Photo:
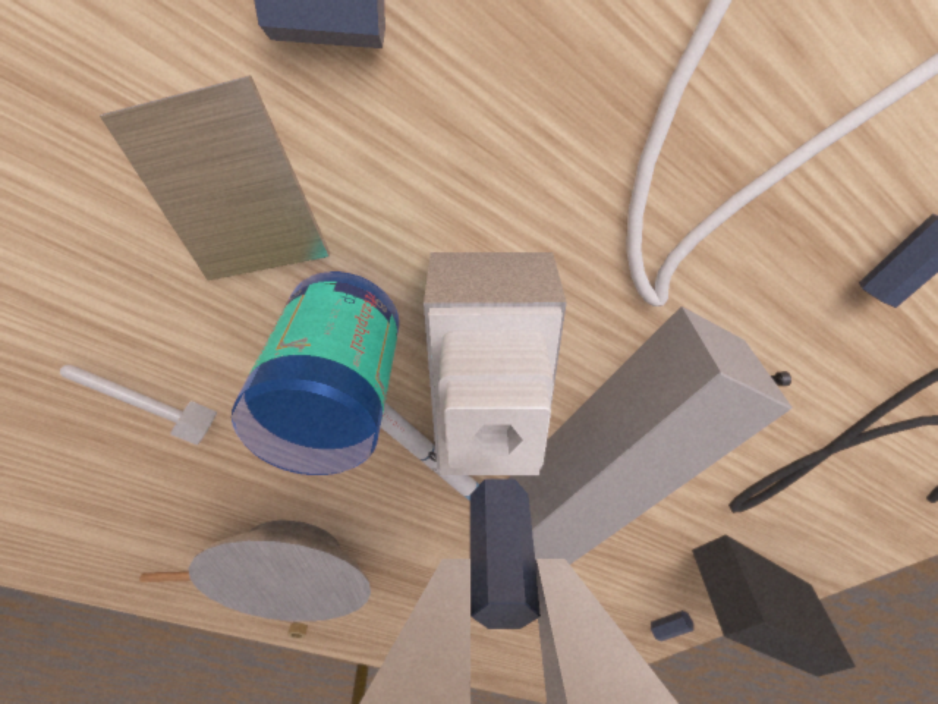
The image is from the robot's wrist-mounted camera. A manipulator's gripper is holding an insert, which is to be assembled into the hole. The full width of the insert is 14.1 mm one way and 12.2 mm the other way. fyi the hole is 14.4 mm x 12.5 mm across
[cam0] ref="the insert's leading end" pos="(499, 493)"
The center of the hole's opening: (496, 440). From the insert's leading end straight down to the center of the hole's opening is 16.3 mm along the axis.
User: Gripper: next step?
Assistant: It's lined up and straight, so push it straight in.
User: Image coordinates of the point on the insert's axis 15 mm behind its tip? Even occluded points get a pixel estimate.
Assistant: (502, 553)
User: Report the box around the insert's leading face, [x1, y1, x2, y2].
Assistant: [471, 478, 526, 507]
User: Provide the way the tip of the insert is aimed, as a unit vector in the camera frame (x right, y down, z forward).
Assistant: [0.00, -0.64, 0.77]
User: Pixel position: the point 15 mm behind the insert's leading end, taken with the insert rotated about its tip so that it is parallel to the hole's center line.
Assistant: (502, 553)
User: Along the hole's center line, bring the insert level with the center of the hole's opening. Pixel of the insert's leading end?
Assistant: (496, 440)
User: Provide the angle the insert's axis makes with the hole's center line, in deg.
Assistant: 0
